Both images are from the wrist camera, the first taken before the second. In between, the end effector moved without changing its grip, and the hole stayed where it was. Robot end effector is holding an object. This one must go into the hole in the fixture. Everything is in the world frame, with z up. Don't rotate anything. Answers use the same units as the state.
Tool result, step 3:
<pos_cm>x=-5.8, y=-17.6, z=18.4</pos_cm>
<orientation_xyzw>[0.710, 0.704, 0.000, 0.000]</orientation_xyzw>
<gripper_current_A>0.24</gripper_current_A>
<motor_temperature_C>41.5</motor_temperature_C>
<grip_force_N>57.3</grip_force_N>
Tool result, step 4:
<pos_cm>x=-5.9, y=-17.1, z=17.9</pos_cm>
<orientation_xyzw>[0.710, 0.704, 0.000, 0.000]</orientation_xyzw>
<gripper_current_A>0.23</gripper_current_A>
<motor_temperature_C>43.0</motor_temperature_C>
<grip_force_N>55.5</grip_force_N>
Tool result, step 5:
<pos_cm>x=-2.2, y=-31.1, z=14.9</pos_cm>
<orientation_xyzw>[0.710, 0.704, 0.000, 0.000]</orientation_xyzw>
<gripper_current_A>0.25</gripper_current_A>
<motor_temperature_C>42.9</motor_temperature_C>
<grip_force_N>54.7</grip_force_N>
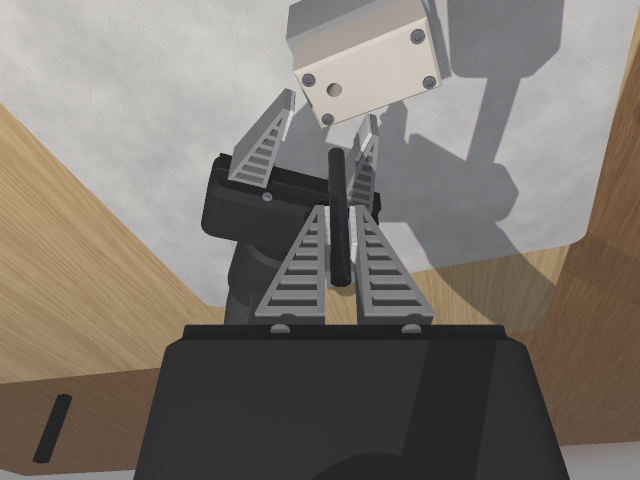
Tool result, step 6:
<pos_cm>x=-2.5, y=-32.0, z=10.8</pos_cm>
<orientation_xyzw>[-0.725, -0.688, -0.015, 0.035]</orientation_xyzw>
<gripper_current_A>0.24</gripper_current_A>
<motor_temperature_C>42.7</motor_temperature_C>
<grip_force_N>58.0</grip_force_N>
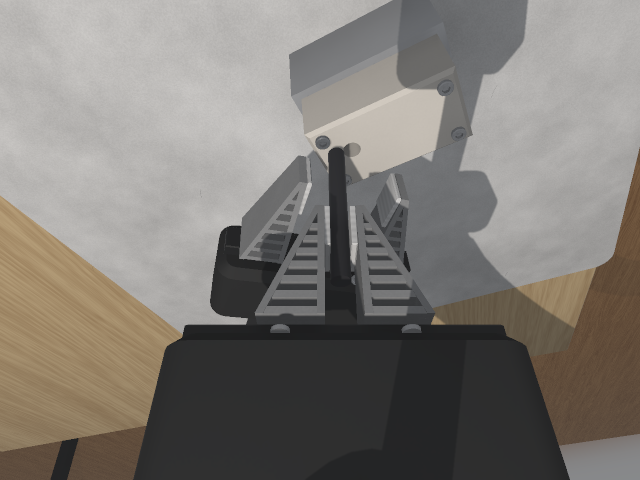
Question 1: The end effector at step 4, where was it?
x=-5.9, y=-17.1, z=17.9
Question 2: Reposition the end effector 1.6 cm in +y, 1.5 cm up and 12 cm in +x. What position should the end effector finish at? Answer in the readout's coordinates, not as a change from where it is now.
x=9.5, y=-30.4, z=12.3
